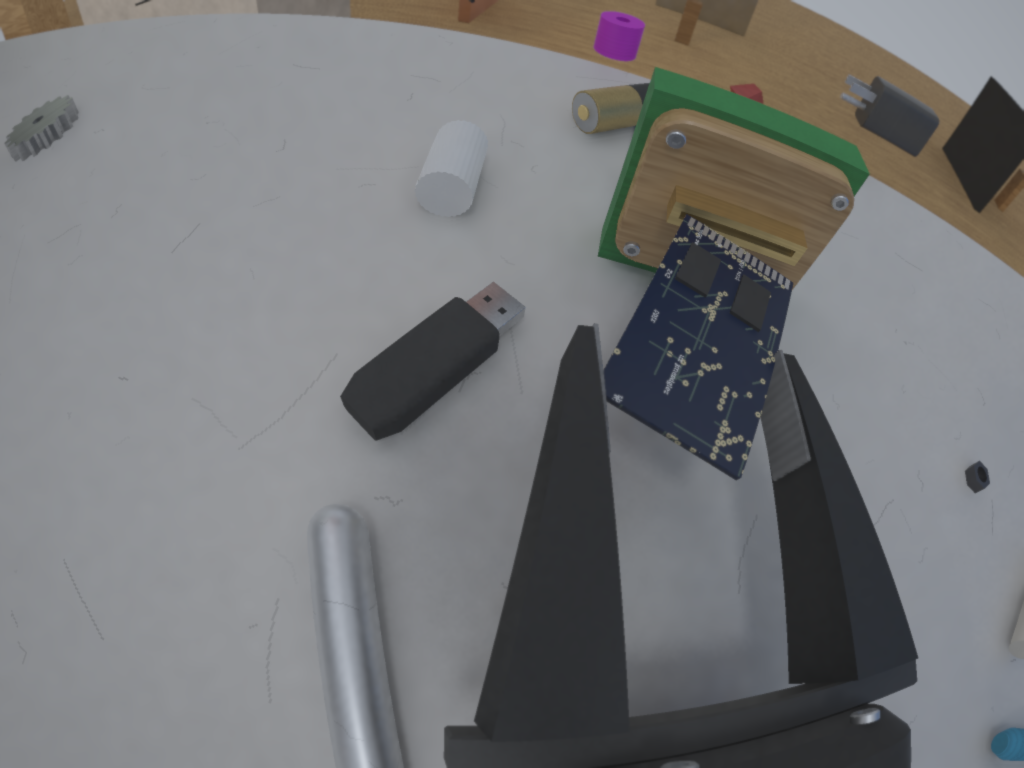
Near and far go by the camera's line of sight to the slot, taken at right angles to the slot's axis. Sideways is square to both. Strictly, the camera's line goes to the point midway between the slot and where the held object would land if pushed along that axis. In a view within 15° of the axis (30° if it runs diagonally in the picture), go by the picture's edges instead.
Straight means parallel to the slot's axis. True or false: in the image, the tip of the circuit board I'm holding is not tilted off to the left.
True
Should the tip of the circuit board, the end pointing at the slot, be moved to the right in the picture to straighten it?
No
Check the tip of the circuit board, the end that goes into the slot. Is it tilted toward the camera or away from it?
Away from it
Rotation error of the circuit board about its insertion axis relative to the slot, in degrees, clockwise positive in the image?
+4
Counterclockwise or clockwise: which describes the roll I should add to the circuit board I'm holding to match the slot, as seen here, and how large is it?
Counterclockwise, 4°.
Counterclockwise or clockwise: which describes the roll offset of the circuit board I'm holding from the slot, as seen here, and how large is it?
Clockwise, 4°.
